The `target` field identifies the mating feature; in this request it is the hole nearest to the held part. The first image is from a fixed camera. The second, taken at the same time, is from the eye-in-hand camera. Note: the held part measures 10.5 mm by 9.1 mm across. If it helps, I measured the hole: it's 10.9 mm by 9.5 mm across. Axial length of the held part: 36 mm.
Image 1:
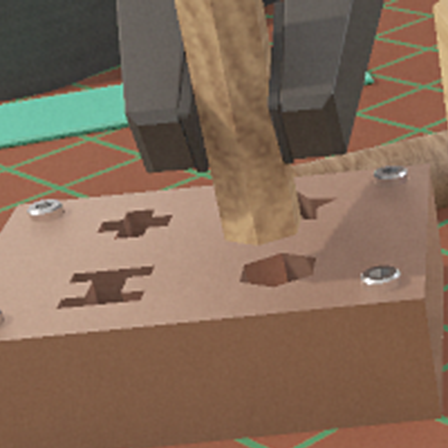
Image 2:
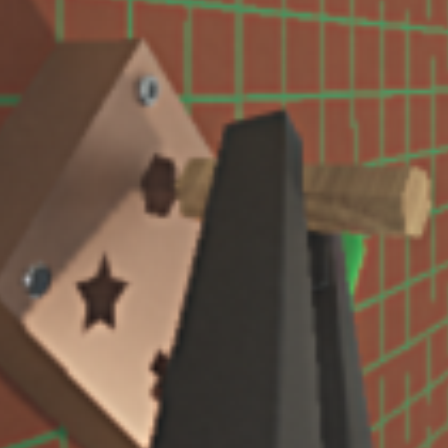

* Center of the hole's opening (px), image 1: (278, 269)
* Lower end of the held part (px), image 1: (263, 229)
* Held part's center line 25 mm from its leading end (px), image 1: (224, 30)
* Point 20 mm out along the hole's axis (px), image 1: (247, 118)
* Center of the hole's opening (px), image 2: (160, 186)
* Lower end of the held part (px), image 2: (194, 189)
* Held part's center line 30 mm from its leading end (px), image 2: (374, 200)
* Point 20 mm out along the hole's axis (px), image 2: (273, 194)
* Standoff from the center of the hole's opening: 5.8 mm
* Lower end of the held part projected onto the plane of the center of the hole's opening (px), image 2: (163, 187)
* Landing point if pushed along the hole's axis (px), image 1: (272, 271)
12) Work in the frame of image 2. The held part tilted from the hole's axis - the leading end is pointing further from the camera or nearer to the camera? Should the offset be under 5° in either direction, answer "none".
none
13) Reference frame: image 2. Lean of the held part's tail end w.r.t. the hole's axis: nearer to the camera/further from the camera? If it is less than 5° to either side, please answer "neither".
neither
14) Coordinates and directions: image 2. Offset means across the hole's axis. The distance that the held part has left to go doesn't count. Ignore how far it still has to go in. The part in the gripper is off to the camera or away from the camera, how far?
Away from the camera, 0.8 mm.
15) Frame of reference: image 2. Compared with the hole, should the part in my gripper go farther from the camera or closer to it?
It should go closer to the camera.
